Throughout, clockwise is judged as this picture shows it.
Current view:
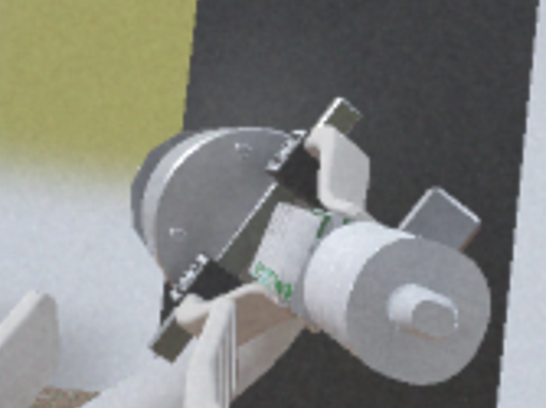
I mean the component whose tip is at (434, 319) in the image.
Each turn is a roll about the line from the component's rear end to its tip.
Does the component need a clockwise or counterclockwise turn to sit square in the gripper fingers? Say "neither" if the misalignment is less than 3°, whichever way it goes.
Clockwise
